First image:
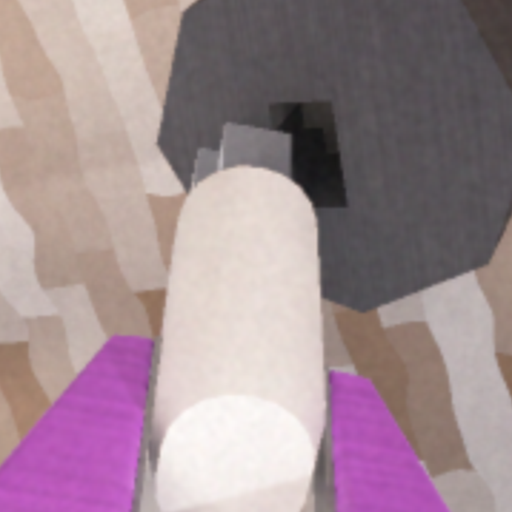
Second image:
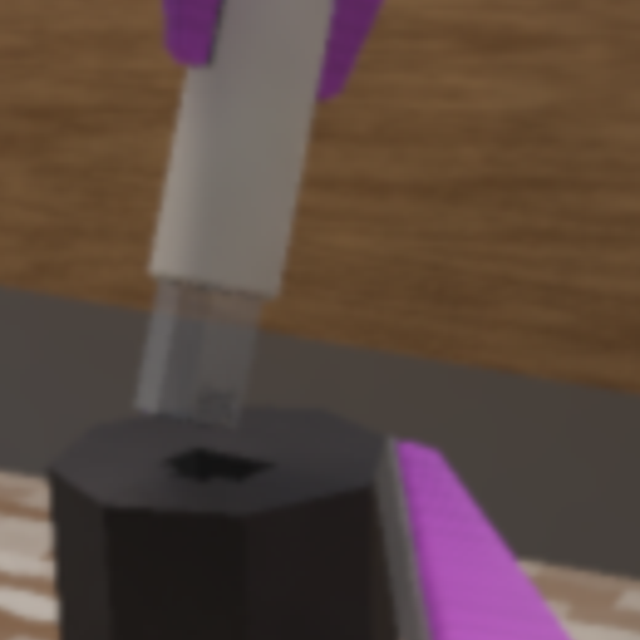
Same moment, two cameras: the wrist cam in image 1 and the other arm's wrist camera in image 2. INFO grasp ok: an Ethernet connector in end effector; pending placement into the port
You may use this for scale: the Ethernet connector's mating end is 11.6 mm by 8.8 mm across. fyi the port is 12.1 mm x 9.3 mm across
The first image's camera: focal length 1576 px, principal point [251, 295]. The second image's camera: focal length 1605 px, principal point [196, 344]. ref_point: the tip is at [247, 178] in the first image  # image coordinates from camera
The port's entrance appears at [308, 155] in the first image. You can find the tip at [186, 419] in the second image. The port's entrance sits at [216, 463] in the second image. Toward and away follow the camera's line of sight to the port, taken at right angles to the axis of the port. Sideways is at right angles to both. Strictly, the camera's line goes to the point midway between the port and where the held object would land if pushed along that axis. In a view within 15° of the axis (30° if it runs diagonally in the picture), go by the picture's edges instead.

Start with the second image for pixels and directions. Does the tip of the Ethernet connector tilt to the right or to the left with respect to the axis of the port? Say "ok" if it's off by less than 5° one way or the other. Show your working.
Tip at [186, 419]
30 mm back along its center line: [236, 157]
If it were straight, that would be at [174, 154]
The difference has a component of 62.8 px to the right
At about 9.05 px/mm, that's 62.8 / 9.05 = 6.9 mm
Its rear end leans asin(6.9 / 30) = 13° that way, so its tip points to the left
Answer: left
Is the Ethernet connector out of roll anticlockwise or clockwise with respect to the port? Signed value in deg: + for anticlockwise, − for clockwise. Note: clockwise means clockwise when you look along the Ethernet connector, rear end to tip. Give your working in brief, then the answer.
Across its tip, its midline runs from [153, 414] to [219, 424]
Matched to the port, that would run from [162, 416] to [210, 421]
So it's rolled about 21° clockwise
Answer: -21
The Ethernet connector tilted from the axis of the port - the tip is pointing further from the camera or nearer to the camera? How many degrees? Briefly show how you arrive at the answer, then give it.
If it were straight, the Ethernet connector would be seen about 73° from end-on
It's seen about 86° from end-on
Its rear end leans 86 - 73 = 13° further from the camera, so its tip points nearer to the camera
Answer: 13° nearer
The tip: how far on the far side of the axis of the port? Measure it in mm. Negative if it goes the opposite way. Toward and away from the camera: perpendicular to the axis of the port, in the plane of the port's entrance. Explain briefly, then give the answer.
The second image: tip at [186, 419], port at [216, 463]
The first image: tip at [247, 178], port at [308, 155]
Let g be the gap along the axis, d the offset away from the second image's camera, and s the offset to the right in the second image
s ≈ -3.2 mm
In the second image it looks 5.2 mm out along the axis: 0.95 g + 0.32 d = 5.2
In the first image it looks 5.7 mm out along the axis: 0.49 g - 0.86 d + 0.09 s = 5.7
Solving: g = 6.6 mm, d = -3.2 mm
Answer: -3.2
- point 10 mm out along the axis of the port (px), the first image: [277, 194]
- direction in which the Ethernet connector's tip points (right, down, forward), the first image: [0.02, -0.47, 0.88]
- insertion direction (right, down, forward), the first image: [0.34, -0.46, 0.82]
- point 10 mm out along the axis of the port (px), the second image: [213, 380]
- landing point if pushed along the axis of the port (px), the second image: [189, 474]
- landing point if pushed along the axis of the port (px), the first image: [267, 153]
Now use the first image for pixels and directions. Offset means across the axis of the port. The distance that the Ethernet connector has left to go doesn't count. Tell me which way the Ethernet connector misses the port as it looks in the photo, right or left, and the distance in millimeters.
Left, 3.5 millimeters
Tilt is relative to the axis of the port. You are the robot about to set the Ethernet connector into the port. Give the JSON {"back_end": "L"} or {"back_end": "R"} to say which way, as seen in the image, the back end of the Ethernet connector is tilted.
{"back_end": "R"}
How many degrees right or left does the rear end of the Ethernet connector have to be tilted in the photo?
14° left.
